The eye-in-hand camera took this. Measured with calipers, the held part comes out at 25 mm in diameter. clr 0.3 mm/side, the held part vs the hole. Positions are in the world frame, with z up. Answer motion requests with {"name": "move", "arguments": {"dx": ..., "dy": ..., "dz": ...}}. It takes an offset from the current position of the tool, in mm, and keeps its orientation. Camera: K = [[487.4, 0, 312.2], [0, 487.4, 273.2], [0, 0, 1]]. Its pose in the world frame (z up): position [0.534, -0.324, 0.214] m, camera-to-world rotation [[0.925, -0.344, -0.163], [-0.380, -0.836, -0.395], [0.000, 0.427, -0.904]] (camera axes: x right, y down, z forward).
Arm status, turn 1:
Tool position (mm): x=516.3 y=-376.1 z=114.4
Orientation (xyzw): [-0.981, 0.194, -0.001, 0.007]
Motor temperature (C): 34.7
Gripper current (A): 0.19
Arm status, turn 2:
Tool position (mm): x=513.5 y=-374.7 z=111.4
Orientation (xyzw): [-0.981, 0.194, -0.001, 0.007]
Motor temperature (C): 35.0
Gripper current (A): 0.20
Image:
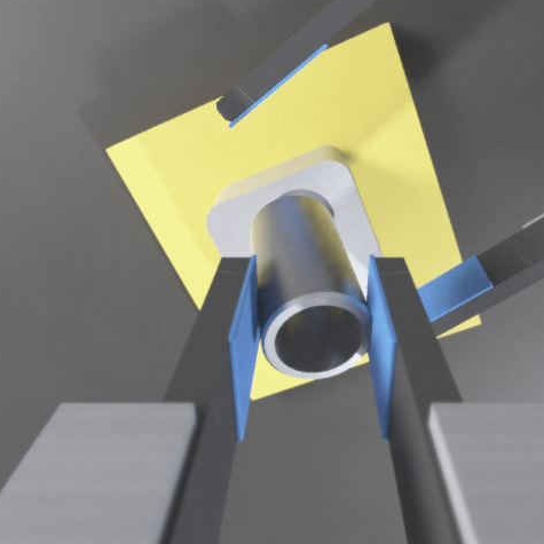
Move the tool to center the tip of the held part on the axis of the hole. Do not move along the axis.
{"name": "move", "arguments": {"dx": -2.5, "dy": -10.2, "dz": 0.0}}
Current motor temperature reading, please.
35.0 C
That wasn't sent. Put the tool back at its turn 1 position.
{"name": "move", "arguments": {"dx": 2.8, "dy": -1.4, "dz": 3.0}}
